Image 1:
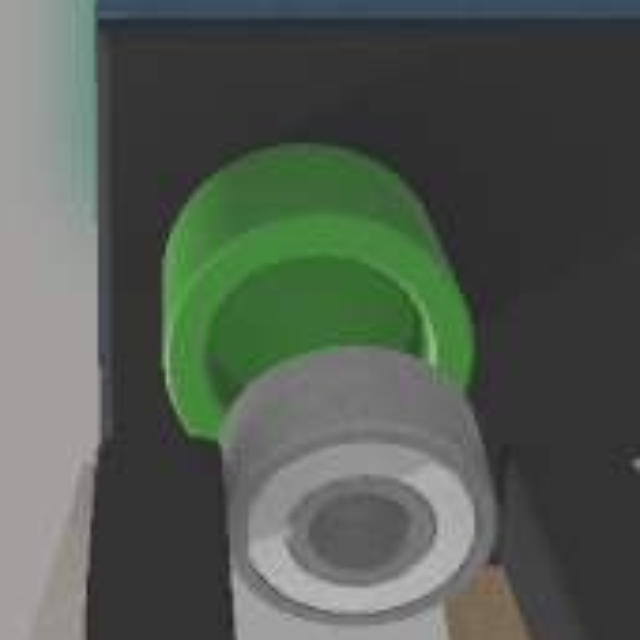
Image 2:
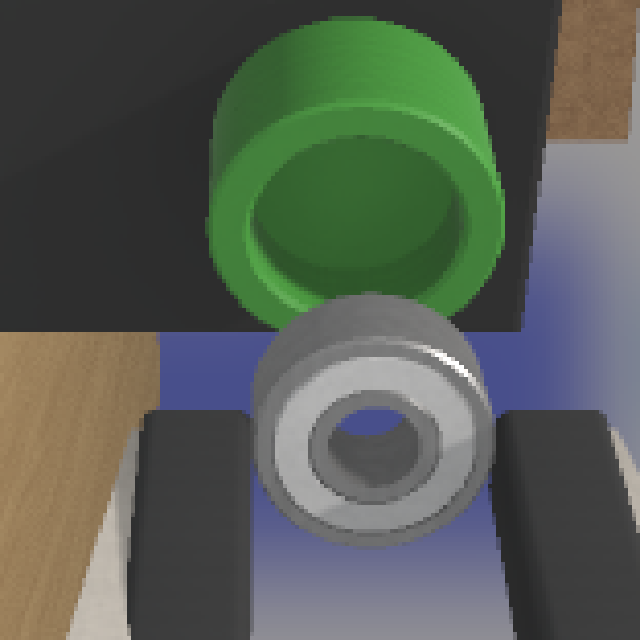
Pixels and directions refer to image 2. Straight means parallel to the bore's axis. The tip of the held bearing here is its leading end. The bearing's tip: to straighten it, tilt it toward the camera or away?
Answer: Toward, by 11°.

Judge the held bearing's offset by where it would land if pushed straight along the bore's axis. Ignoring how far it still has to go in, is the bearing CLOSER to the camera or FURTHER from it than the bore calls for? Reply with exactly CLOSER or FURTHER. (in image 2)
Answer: FURTHER
